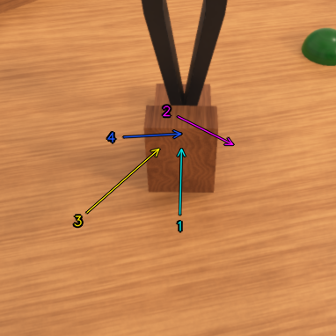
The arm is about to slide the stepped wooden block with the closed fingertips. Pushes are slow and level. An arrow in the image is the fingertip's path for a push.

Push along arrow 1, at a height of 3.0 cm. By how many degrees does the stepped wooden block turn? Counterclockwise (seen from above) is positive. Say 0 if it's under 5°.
0

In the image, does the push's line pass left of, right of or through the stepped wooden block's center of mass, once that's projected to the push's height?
Through it

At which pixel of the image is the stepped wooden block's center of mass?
(182, 136)
